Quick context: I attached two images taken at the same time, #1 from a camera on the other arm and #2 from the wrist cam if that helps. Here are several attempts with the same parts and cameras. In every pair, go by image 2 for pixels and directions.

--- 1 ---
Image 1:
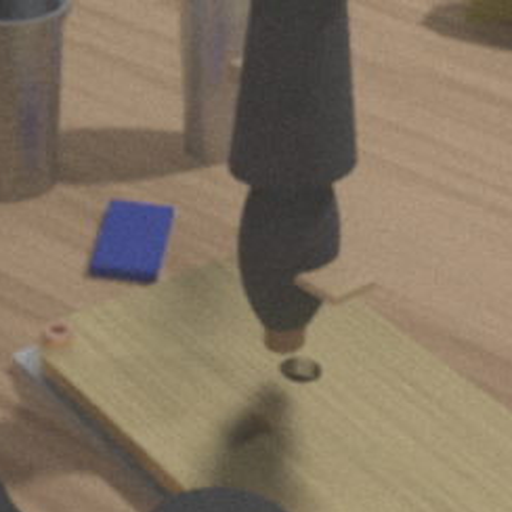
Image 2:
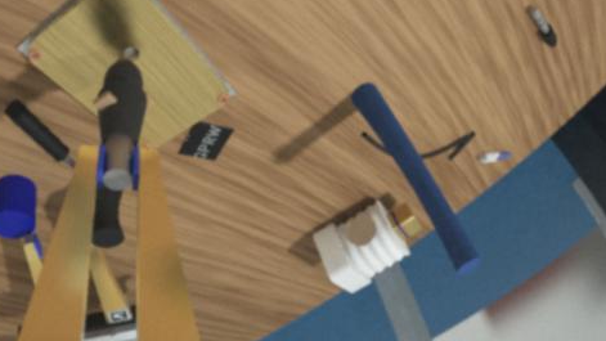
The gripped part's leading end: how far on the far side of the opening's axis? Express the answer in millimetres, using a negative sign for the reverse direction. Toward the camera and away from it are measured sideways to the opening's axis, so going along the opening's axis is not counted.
0.3
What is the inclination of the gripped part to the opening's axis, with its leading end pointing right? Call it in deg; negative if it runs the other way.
6.3
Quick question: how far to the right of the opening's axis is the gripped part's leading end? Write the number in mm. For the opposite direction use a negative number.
-4.2
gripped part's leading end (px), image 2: [124, 63]
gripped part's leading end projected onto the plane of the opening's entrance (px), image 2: [123, 56]
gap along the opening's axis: 6.3 mm

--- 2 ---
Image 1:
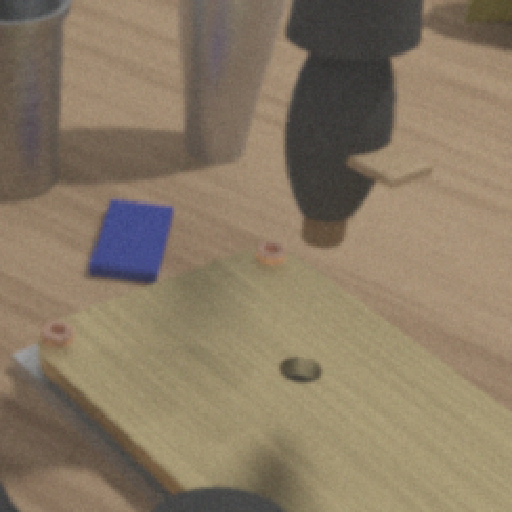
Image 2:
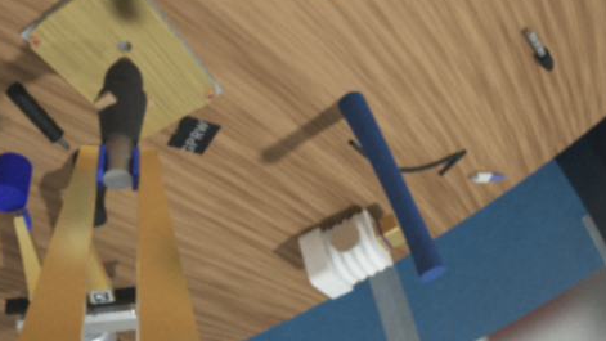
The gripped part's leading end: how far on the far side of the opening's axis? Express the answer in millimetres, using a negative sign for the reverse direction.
-5.6
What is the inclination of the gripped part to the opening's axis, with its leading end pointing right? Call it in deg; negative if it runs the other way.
2.1
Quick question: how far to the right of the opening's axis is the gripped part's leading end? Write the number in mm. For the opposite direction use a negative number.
0.2
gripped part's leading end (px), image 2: [124, 63]
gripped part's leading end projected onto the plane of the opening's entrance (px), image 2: [124, 38]
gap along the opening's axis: 24.4 mm

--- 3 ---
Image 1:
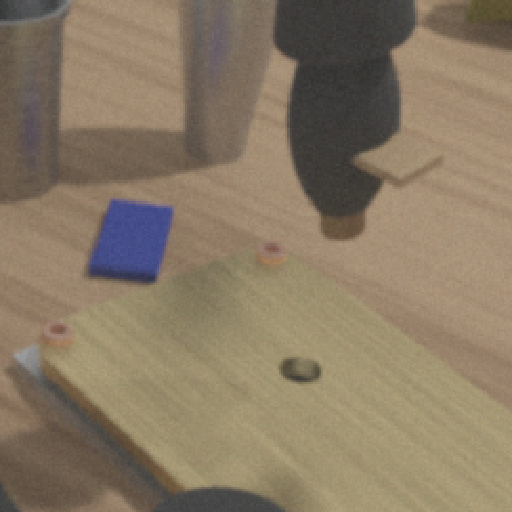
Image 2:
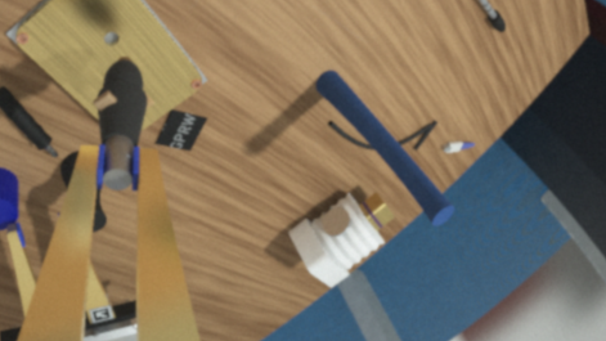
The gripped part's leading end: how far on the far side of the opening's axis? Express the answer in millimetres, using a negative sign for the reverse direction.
0.9
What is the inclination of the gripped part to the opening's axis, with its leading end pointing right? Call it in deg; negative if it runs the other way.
11.2
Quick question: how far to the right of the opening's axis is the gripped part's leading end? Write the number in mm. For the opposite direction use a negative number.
2.2
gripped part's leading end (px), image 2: [124, 63]
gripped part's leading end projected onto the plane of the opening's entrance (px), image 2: [115, 39]
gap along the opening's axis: 29.9 mm

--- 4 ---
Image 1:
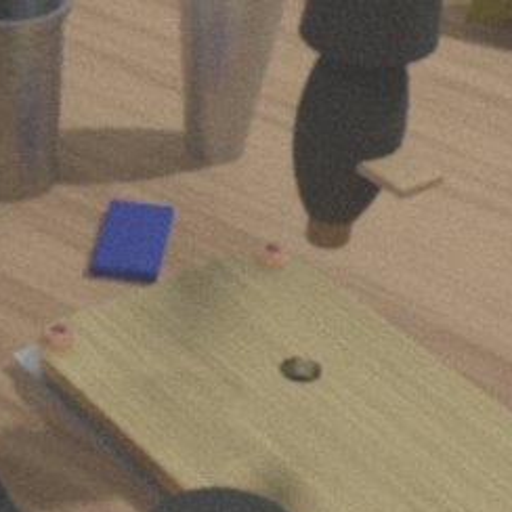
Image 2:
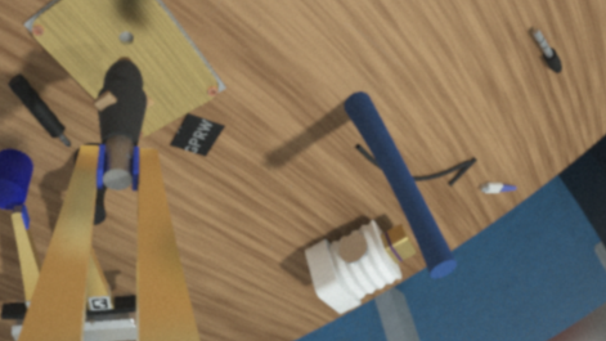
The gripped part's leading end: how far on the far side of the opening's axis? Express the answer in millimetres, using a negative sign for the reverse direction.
0.0
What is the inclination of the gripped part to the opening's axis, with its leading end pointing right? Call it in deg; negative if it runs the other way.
0.0
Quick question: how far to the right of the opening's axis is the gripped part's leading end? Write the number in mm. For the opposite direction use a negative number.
0.0
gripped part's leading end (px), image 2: [124, 63]
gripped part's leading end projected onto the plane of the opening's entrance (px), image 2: [126, 38]
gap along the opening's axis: 27.8 mm

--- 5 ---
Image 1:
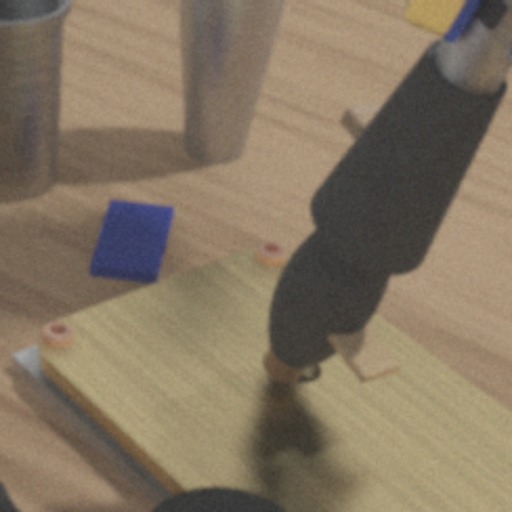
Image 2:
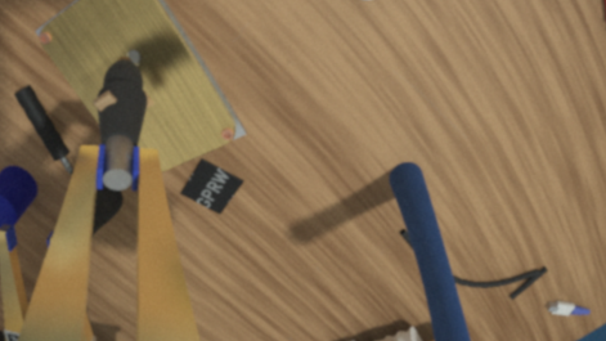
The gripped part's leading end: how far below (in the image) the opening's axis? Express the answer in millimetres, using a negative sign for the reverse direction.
2.3
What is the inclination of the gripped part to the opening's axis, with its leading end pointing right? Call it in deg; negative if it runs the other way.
-15.7
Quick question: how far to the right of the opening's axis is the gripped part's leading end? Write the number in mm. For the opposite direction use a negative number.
-4.3
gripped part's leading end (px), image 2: [124, 63]
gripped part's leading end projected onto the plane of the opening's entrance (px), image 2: [125, 61]
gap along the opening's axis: 1.8 mm

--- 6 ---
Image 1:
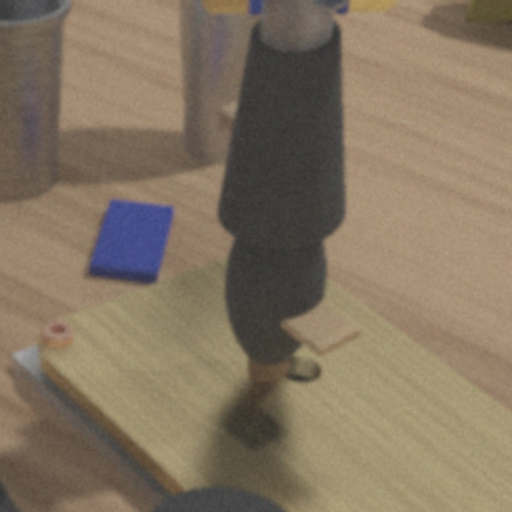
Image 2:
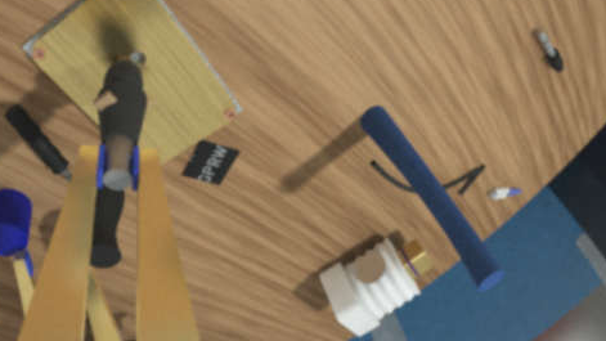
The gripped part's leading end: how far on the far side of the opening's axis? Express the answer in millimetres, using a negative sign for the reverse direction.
0.6
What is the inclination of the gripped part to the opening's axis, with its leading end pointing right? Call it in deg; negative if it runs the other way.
5.5
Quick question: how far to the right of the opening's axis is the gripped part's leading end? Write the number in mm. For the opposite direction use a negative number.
-6.6
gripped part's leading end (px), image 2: [124, 63]
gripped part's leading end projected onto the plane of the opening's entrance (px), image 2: [124, 62]
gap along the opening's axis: 0.6 mm
